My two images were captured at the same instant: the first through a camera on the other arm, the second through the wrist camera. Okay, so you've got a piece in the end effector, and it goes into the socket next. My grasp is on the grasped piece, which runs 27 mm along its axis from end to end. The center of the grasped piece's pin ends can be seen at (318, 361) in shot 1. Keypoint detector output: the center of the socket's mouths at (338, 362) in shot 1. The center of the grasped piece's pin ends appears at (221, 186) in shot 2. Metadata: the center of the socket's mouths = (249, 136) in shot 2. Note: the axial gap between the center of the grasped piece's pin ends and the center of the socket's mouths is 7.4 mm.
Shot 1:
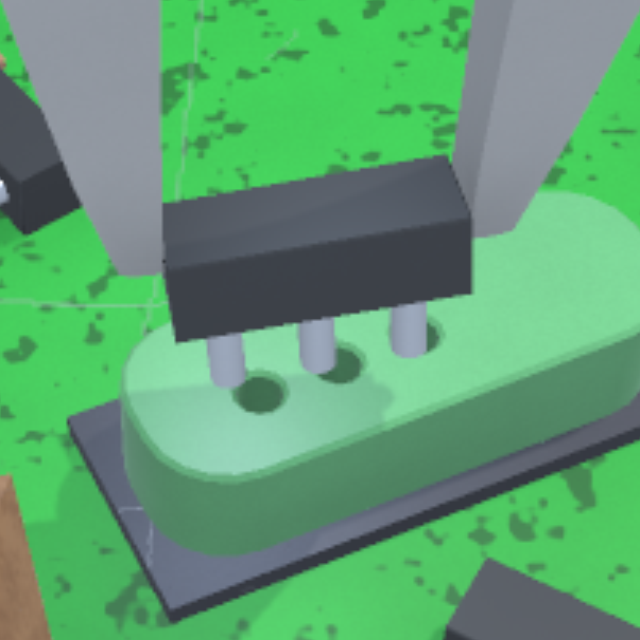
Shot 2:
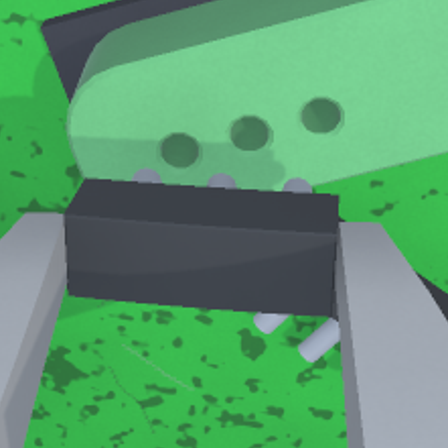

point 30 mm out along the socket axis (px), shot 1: (352, 213)
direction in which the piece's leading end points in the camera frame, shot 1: [0.19, 0.71, 0.68]
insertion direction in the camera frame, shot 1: [0.11, 0.64, 0.76]
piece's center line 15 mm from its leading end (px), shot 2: (209, 229)
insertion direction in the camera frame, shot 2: [0.05, -0.36, 0.93]
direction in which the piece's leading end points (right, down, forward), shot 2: [0.13, -0.25, 0.96]
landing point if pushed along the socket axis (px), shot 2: (223, 163)
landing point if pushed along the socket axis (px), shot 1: (315, 394)
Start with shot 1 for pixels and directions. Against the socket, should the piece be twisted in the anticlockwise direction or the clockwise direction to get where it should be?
anticlockwise
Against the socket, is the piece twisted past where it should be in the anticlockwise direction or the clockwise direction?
clockwise
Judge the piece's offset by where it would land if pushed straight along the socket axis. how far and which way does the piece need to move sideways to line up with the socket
2.7 mm right
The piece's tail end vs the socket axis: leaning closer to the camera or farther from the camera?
farther
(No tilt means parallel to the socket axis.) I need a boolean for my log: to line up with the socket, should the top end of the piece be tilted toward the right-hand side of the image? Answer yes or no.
yes
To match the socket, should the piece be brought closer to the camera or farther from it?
Farther
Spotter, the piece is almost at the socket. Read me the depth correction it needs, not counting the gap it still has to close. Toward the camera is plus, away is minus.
-6.1 mm
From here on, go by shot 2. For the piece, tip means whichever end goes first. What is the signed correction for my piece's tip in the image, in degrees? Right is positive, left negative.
-5°
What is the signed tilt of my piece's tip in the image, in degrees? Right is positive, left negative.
5°
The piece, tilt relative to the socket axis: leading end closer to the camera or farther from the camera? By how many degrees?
6 deg farther
